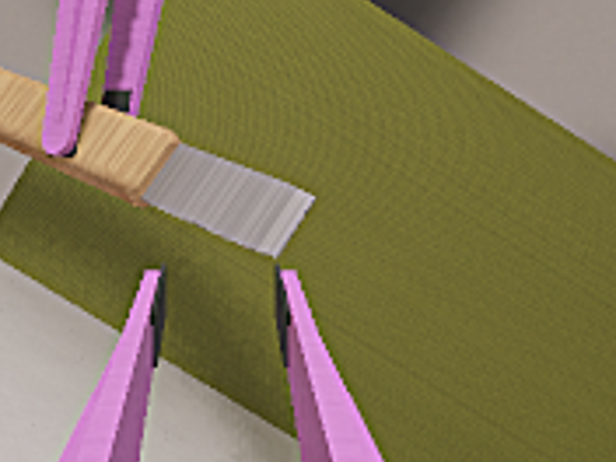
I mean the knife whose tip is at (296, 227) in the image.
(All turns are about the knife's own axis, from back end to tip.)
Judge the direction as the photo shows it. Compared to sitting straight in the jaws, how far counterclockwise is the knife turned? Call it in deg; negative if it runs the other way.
-20

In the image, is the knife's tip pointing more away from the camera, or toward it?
Toward
